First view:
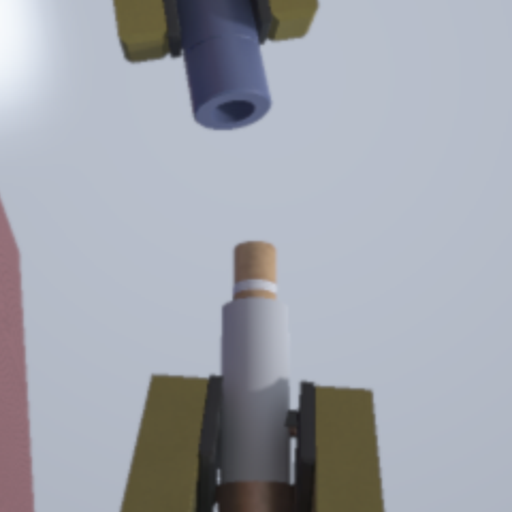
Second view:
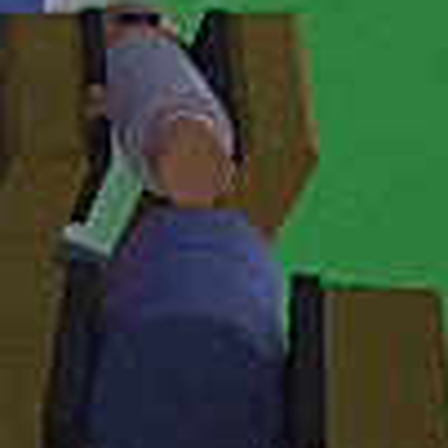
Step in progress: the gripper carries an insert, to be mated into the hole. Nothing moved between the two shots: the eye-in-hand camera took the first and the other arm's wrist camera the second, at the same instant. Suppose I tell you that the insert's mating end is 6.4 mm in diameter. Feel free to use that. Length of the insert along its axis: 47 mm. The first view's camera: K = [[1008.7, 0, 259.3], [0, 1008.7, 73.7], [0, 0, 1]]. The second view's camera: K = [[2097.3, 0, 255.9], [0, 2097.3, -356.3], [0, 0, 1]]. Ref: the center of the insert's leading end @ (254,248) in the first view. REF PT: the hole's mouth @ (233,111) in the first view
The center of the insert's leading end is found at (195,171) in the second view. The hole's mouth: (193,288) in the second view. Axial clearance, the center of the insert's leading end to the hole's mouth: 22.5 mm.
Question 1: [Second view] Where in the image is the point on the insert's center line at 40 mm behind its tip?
(135,67)
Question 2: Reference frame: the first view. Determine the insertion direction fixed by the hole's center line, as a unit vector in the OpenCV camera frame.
[-0.18, -0.84, 0.51]
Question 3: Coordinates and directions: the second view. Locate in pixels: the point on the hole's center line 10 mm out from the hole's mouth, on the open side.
(196,247)
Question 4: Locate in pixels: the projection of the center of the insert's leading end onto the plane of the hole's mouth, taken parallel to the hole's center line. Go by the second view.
(189,252)
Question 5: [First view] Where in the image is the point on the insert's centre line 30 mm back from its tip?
(255,456)
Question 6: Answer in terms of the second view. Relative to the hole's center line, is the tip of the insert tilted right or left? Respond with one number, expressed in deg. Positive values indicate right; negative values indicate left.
10.1
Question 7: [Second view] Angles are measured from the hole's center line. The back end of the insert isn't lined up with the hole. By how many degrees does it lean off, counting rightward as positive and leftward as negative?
-10.1°
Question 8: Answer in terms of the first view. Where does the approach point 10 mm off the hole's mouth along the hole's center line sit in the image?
(243,167)
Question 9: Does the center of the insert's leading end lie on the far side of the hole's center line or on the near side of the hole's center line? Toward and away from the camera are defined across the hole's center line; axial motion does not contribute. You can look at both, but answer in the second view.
near side
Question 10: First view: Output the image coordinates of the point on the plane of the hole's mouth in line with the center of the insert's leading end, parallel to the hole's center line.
(230,120)
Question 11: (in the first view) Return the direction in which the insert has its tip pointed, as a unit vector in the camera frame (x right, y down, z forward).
[-0.01, -0.85, 0.52]
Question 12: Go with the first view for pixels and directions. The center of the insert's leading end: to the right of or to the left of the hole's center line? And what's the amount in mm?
left, 0.7 mm
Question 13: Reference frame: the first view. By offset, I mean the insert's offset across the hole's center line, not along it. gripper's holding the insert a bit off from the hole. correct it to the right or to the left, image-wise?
to the right
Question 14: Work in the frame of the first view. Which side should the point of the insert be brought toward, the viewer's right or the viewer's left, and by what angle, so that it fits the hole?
The viewer's left, 10.0°
